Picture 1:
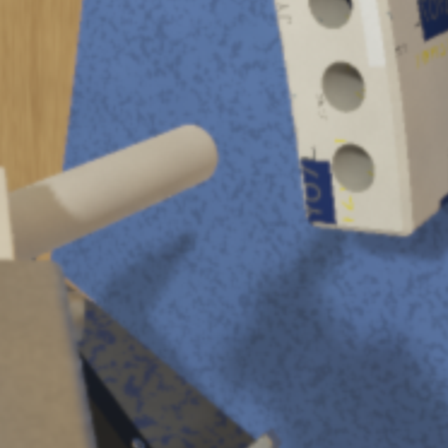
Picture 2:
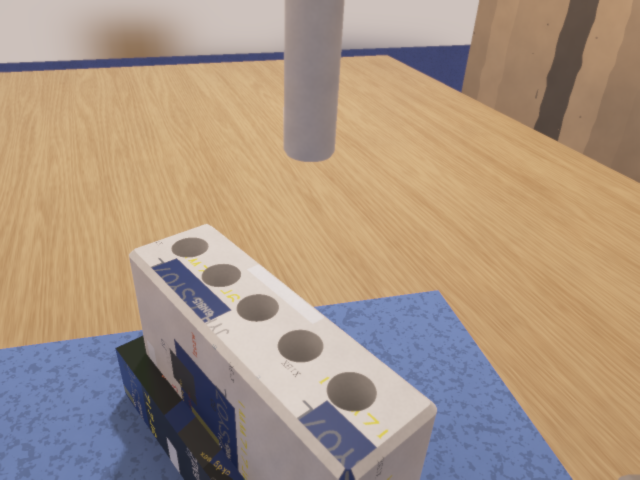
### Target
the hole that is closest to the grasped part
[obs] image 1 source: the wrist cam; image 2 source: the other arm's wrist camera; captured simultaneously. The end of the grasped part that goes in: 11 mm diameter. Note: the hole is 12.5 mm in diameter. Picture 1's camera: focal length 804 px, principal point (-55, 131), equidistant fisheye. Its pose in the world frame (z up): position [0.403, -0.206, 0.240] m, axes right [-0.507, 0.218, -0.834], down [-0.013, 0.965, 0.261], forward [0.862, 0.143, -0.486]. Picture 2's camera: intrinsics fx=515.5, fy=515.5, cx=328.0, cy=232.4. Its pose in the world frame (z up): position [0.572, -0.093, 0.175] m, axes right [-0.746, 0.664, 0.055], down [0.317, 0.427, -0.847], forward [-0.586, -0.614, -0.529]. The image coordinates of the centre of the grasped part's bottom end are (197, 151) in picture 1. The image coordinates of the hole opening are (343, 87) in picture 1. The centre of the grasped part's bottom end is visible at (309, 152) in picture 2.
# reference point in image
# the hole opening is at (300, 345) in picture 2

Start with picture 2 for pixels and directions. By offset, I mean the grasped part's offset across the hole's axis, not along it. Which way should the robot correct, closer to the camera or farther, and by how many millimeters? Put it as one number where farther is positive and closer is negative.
-0.7 mm

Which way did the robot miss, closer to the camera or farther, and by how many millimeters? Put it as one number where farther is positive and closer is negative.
+0.7 mm
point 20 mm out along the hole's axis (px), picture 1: (298, 107)
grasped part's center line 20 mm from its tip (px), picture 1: (122, 183)
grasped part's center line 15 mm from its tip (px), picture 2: (311, 82)
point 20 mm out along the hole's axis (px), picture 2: (302, 287)
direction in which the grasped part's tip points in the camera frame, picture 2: [-0.05, 0.85, 0.53]
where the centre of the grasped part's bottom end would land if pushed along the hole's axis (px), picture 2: (301, 343)
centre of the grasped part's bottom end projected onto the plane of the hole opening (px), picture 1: (345, 85)

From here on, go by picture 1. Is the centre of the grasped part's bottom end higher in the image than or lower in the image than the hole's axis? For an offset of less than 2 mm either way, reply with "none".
none
